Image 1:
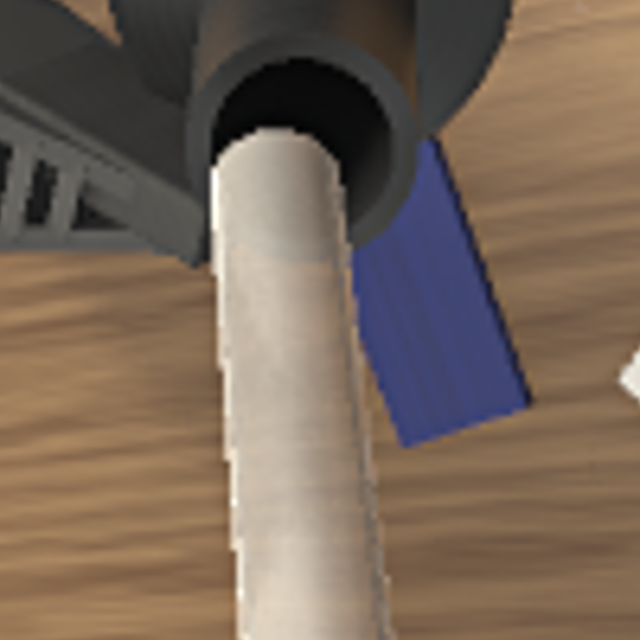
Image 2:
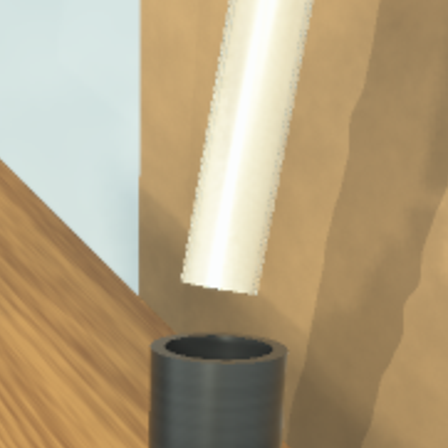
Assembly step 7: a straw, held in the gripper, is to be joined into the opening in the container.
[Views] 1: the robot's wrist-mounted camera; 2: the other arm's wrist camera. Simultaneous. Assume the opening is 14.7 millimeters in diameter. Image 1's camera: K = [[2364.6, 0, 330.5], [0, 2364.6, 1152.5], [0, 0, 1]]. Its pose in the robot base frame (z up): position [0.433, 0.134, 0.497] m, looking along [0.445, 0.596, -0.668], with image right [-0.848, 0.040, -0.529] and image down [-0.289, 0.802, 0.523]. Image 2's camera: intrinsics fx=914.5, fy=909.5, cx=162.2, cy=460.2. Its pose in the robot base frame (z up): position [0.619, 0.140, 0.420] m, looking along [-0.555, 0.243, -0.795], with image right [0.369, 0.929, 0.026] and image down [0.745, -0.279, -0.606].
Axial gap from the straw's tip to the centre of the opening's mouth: 8.3 mm
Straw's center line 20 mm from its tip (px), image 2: (247, 129)
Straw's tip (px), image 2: (219, 288)
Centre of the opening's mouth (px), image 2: (218, 347)
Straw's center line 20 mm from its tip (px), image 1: (291, 364)
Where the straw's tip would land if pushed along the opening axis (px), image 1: (278, 138)
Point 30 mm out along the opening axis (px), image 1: (293, 345)
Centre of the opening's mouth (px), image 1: (302, 151)
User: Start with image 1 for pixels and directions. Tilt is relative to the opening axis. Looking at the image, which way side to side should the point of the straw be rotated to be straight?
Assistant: Right
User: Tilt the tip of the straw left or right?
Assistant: Right
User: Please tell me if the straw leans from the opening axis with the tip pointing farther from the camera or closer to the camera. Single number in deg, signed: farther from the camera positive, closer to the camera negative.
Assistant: -10
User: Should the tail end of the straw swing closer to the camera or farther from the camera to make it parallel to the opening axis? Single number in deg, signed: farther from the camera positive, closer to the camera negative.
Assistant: -10
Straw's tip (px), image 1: (275, 188)
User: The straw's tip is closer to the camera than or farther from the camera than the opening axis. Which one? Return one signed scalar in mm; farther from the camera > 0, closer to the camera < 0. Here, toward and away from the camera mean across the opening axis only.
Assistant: -0.9
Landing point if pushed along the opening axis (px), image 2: (216, 350)
